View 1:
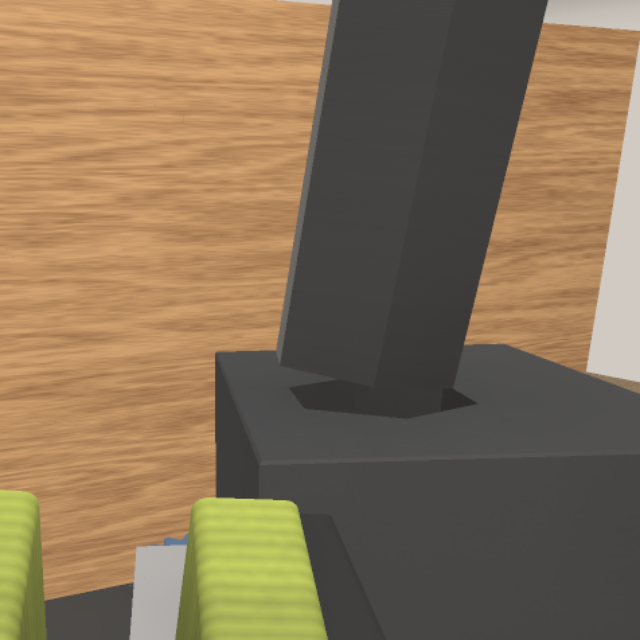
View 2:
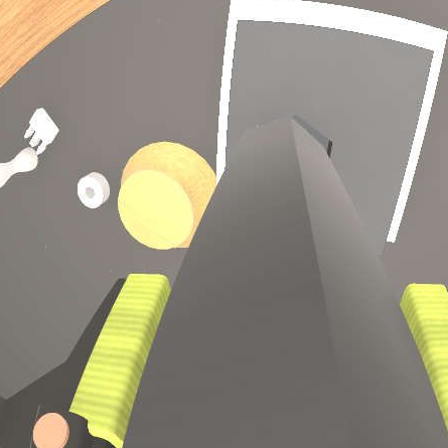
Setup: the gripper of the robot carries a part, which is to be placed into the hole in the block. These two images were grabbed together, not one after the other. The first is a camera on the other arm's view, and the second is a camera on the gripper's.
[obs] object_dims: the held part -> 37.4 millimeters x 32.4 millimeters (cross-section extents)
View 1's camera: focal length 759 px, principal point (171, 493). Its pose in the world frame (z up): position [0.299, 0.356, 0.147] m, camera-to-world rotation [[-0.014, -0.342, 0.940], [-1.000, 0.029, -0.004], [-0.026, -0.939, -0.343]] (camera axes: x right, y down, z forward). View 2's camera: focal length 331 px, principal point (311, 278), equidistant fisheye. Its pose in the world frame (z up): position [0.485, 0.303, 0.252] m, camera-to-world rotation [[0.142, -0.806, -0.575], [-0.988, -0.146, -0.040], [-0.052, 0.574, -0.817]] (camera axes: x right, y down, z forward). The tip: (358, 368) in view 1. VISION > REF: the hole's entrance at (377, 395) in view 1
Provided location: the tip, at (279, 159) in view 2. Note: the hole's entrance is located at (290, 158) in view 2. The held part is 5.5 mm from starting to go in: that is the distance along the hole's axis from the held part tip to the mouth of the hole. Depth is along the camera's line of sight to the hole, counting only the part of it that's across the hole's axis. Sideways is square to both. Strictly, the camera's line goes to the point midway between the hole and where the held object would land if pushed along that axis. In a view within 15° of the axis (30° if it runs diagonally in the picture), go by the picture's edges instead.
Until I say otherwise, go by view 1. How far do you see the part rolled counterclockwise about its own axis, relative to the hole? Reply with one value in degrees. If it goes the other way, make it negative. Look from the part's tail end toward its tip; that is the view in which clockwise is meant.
-6
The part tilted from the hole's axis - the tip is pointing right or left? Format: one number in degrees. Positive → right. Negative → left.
-8
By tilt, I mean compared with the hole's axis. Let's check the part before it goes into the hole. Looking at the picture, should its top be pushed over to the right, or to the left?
Left
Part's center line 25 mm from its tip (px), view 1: (385, 236)
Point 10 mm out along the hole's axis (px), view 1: (381, 345)
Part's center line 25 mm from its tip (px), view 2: (279, 178)
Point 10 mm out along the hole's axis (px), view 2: (287, 164)
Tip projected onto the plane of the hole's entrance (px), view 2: (281, 155)
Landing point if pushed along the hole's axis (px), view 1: (357, 395)
